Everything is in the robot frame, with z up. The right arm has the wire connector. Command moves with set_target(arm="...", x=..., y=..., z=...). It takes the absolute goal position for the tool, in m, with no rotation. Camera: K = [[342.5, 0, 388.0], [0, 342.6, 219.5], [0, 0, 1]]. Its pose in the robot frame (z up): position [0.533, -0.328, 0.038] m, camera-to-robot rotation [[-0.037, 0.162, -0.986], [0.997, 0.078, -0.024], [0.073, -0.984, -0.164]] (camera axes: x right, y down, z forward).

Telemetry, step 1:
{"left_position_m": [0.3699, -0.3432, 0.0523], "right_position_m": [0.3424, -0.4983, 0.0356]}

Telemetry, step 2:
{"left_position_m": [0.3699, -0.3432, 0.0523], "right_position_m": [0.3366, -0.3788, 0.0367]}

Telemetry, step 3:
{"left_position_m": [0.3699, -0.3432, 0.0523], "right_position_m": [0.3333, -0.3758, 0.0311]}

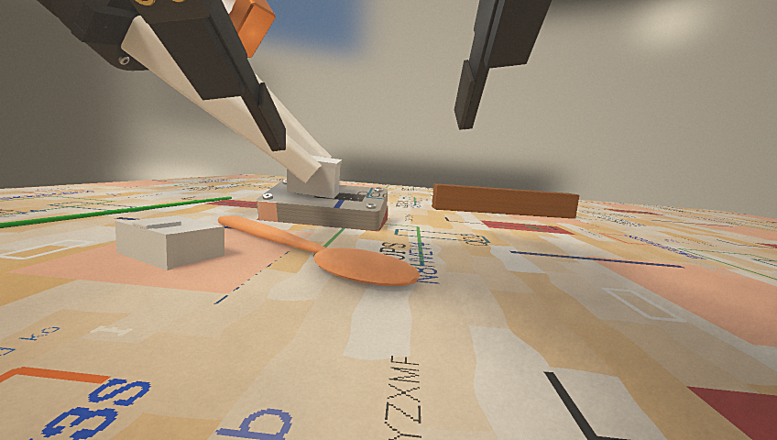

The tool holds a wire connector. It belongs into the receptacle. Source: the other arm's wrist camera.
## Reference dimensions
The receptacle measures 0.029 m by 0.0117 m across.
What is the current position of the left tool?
[0.3699, -0.3432, 0.0523]
